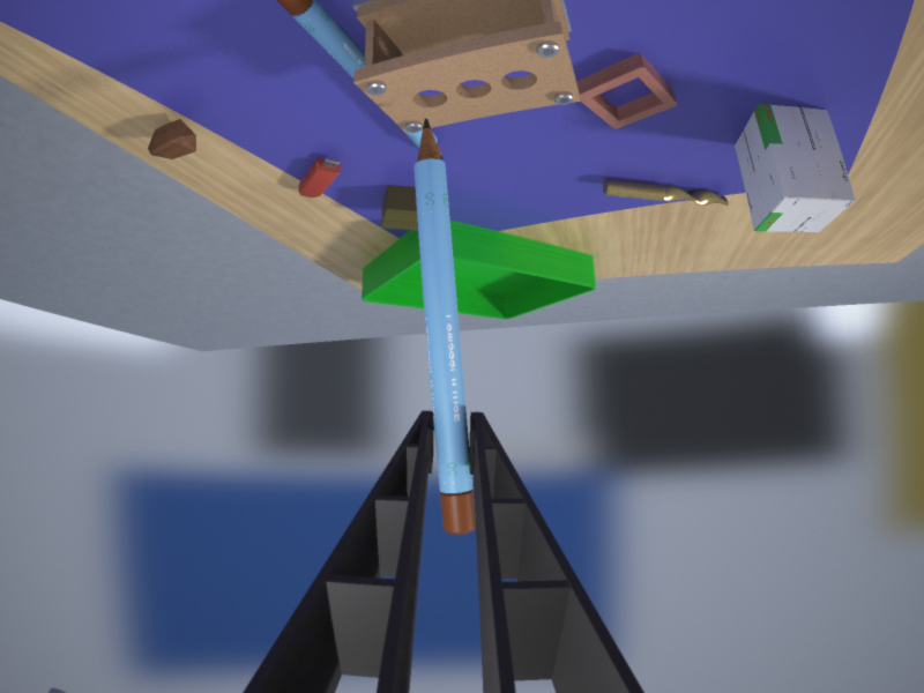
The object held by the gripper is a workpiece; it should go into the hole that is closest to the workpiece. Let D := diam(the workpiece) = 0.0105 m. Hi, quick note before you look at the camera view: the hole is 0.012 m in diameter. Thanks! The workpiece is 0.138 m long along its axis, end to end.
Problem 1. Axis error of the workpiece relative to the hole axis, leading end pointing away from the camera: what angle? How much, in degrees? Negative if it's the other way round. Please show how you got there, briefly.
If it were straight, the workpiece would be seen about 61° from end-on
It's seen about 62° from end-on
Its rear end leans 62 - 61 = 1° farther from the camera, so its leading end points closer to the camera
=> -1
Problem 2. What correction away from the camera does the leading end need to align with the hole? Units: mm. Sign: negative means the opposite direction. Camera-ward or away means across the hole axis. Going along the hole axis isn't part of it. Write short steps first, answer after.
Leading end at (426, 118), hole at (430, 98)
Gap along the axis ≈ 7.0 mm
Pushed straight in, it lands at (425, 102)
Its miss has a component of 3.0 px farther from the camera
Scale that way ≈ 1.45 px/mm
Offset = 3.0 / 1.45 = 2.1 mm
=> -2.1
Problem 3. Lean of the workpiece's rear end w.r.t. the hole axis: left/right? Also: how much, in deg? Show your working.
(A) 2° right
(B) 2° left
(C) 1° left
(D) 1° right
Leading end at (426, 118)
50 mm back along its center line: (436, 256)
If it were straight, that would be at (431, 256)
The difference has a component of 5.4 px right
At about 3.13 px/mm, that's 5.4 / 3.13 = 1.7 mm
Its rear end leans asin(1.7 / 50) = 2° that way, so its leading end points left
=> A
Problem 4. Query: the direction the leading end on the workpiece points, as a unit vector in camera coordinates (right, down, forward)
[-0.08, -0.99, 0.06]
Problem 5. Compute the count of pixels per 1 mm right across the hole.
2.9
